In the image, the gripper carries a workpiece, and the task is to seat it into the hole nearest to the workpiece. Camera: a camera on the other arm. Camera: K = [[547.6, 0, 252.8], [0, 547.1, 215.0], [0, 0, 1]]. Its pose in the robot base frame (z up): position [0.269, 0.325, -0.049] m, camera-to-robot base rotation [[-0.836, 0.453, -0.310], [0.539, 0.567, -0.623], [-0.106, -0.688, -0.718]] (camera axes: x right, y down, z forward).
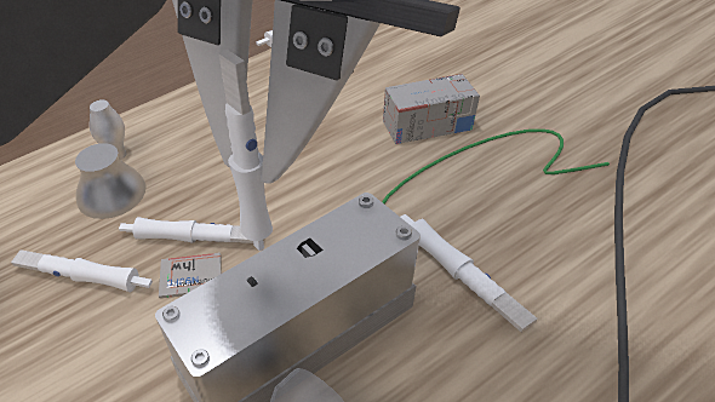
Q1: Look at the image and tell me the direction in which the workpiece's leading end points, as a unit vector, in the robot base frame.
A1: [0.01, 0.02, -1.00]
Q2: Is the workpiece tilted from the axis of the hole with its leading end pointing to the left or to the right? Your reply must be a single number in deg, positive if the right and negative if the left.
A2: 0
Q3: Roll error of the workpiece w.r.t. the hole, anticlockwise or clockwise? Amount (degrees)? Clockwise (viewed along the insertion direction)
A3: Unclear from this view: somewhere between 6 deg clockwise and 28 deg anticlockwise. I'd look again from closer, or from another side.
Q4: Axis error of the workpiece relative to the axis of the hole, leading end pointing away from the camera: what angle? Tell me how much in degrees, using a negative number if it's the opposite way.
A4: -1
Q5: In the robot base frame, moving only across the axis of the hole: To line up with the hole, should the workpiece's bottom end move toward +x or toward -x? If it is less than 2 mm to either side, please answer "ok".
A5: +x
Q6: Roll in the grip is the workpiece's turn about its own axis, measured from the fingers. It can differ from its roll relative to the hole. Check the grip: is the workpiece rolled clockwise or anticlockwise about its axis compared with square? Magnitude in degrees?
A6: Can't tell exactly from this view: probably between 33 deg clockwise and 2 deg anticlockwise. I'd look again from closer, or from another side.
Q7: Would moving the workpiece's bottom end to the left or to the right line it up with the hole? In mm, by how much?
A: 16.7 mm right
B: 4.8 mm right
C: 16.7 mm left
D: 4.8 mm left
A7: D
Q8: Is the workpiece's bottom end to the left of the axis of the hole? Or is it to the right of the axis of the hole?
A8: Right
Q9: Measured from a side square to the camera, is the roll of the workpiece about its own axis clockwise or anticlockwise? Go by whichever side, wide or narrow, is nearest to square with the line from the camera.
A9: Anticlockwise
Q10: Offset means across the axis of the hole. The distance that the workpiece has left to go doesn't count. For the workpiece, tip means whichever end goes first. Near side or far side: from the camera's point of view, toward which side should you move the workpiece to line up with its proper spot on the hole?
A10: Near side
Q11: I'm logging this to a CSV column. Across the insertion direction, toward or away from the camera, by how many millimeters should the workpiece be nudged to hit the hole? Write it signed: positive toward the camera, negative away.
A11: 8.3
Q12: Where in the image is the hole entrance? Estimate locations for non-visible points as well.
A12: (252, 281)
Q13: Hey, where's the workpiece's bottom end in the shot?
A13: (259, 246)
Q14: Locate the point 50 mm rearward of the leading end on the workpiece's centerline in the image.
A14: (244, 144)
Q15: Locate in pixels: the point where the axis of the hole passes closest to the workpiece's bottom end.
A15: (249, 265)
